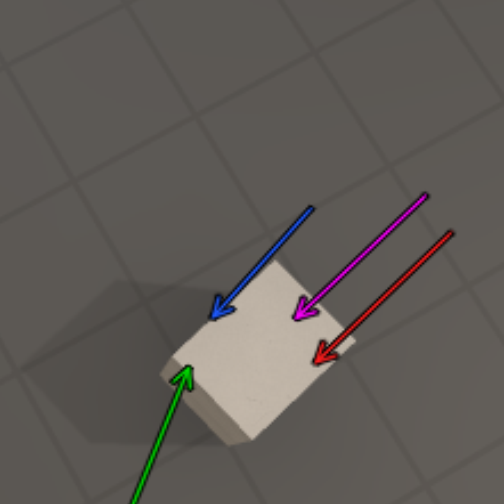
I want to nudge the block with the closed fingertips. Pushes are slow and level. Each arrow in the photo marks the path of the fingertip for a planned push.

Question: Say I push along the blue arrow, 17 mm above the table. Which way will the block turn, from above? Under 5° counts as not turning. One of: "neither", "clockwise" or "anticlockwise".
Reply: anticlockwise
